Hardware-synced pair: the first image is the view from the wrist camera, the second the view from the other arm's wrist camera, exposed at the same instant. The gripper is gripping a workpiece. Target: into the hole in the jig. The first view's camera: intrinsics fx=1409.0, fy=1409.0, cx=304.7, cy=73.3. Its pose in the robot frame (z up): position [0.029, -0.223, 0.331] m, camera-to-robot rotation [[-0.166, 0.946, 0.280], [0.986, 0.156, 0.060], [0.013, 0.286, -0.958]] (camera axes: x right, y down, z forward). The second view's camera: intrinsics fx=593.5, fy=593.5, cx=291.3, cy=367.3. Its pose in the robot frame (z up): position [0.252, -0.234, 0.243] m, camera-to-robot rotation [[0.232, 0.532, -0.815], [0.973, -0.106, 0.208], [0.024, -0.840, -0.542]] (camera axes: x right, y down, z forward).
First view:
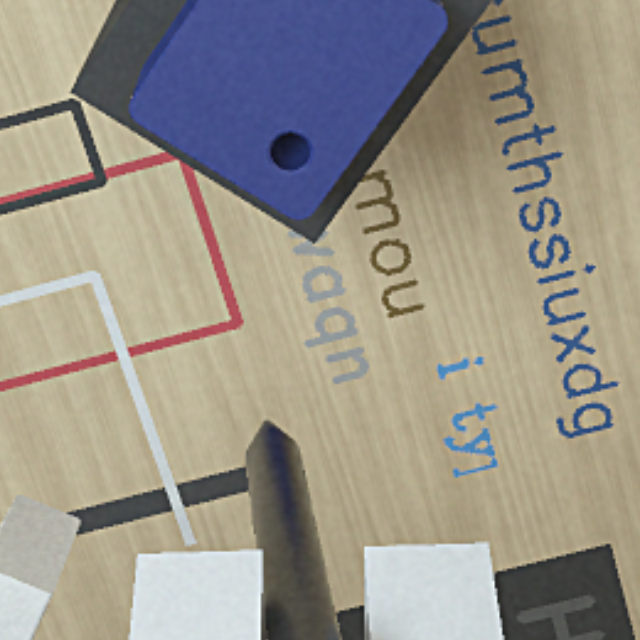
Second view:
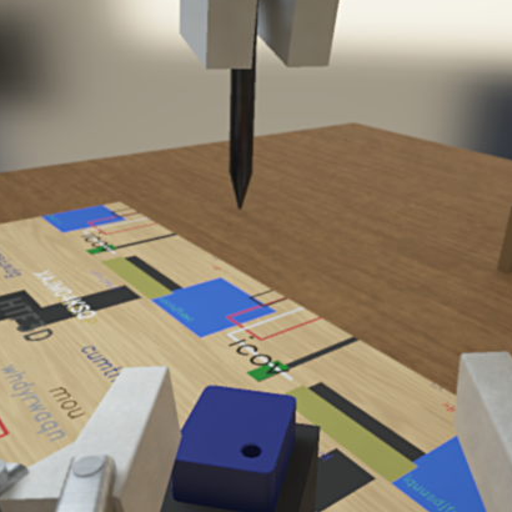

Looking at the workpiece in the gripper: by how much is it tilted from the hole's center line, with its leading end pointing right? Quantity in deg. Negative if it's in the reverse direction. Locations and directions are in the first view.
-4.9
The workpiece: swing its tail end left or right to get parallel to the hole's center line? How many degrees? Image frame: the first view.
4.9 deg left
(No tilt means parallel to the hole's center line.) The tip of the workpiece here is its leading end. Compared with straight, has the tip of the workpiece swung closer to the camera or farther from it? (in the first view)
farther
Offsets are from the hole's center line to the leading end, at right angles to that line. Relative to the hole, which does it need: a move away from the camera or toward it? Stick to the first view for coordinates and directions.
toward
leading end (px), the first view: (266, 422)
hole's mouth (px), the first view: (290, 153)
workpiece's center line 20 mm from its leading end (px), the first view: (282, 512)
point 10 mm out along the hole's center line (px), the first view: (290, 175)
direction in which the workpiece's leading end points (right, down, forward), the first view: [-0.10, -0.18, 0.98]
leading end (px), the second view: (239, 208)
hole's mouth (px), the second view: (251, 450)
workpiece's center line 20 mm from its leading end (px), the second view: (241, 122)
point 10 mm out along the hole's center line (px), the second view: (251, 426)
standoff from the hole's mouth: 81 mm
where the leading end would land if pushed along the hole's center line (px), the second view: (245, 455)
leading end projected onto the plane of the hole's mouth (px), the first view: (273, 163)
